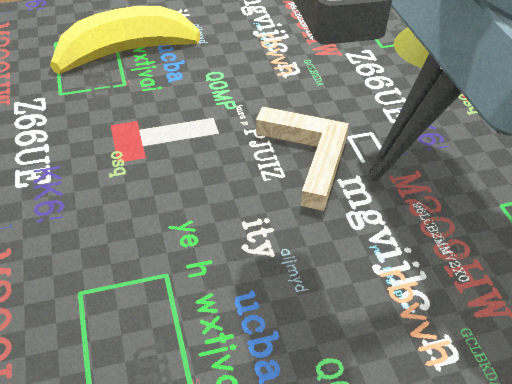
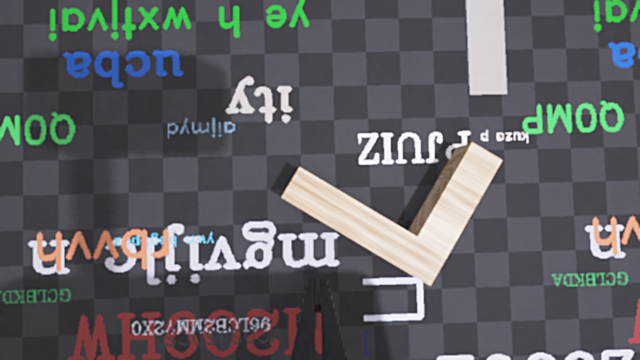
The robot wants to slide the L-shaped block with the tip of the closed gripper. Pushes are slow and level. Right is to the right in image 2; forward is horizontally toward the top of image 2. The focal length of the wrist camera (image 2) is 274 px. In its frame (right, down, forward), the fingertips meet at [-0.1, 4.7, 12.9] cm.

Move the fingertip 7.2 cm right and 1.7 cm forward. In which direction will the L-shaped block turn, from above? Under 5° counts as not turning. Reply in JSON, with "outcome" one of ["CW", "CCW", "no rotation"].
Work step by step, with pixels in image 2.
The push goes from [317, 280] to [468, 244].
In image 2, it goes mostly right.
The center of mass is at [397, 213].
The push's line passes below the center of mass.
Pushing right, below the center of mass, turns it counterclockwise.
Answer: {"outcome": "CCW"}
